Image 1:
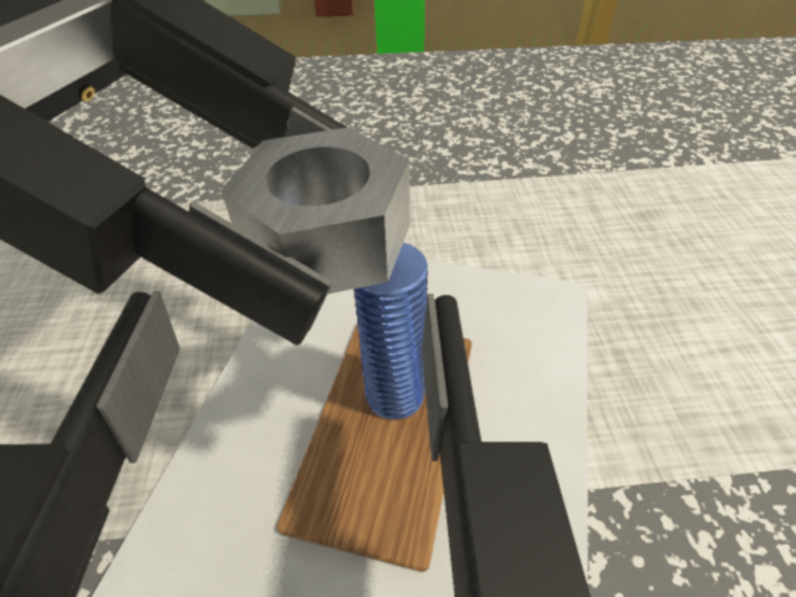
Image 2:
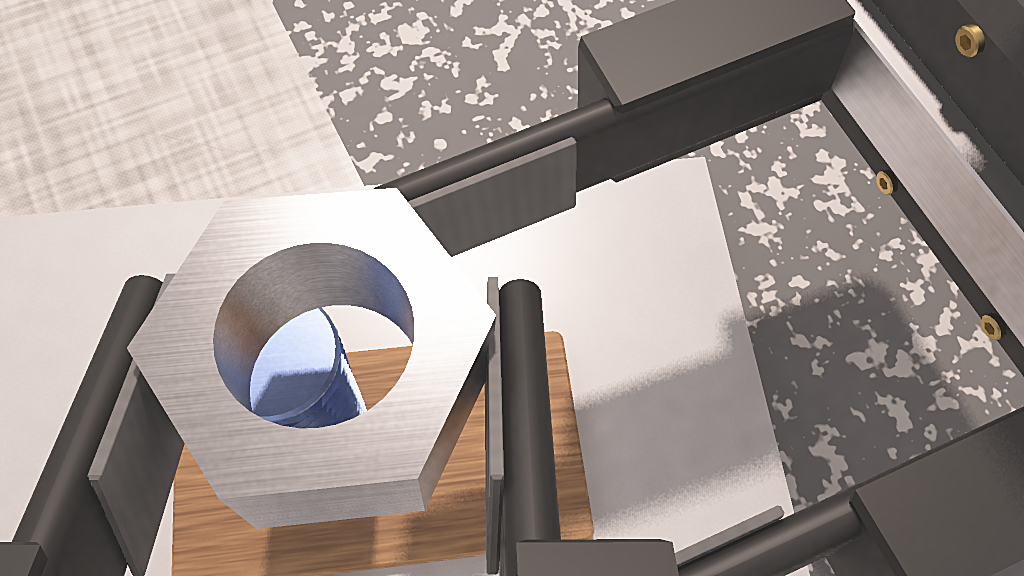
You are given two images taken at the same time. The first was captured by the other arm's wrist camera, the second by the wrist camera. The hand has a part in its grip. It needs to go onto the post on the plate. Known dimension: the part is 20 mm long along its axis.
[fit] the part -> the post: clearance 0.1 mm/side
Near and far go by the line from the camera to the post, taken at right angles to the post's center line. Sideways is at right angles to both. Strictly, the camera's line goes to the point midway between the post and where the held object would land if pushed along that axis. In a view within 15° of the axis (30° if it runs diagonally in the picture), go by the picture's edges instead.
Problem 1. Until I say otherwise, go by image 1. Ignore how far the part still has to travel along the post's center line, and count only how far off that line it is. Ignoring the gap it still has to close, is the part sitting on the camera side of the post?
Yes
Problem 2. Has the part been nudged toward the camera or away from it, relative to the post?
Toward it
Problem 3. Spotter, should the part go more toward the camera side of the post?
No
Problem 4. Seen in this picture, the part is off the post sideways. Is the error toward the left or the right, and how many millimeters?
Toward the left, 16.1 mm
